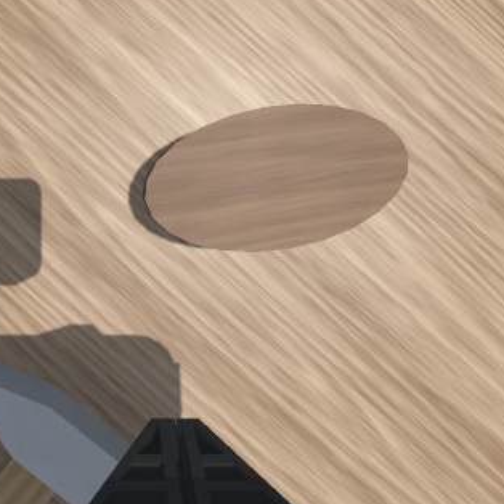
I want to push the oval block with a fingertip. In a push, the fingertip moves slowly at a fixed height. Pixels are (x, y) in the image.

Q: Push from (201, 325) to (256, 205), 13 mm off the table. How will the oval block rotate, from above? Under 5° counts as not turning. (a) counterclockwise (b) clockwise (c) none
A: c
